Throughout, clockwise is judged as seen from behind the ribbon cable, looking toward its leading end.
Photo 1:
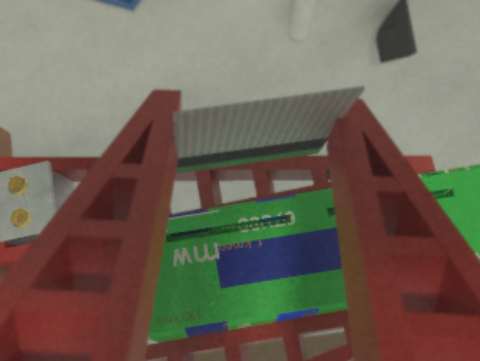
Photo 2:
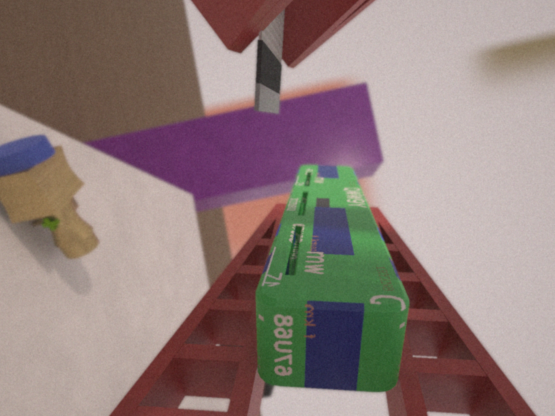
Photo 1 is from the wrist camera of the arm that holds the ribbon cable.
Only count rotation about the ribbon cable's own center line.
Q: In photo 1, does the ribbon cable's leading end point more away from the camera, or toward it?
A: away
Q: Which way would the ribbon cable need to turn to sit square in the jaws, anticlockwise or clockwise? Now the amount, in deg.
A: clockwise, 12°
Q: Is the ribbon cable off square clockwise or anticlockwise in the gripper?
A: anticlockwise
